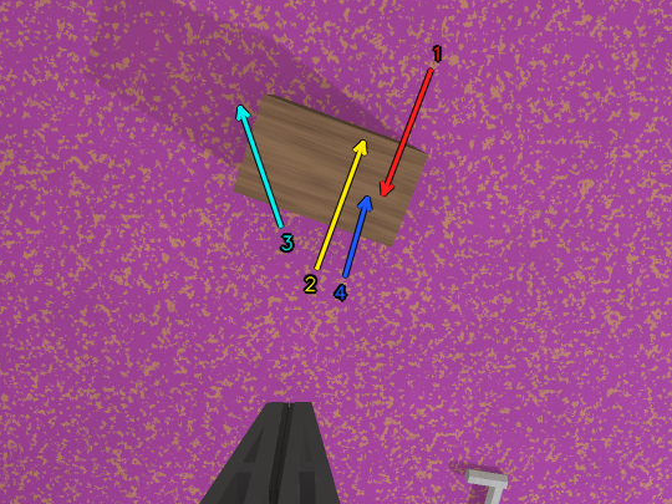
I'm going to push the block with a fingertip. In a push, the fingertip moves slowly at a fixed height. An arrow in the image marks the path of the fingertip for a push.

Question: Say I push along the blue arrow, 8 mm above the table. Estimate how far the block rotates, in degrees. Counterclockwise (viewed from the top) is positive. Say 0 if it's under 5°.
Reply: 26

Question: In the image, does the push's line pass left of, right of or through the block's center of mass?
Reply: Right of it

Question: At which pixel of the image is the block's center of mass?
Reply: (330, 167)

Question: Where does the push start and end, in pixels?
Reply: From (345, 275) to (367, 198)
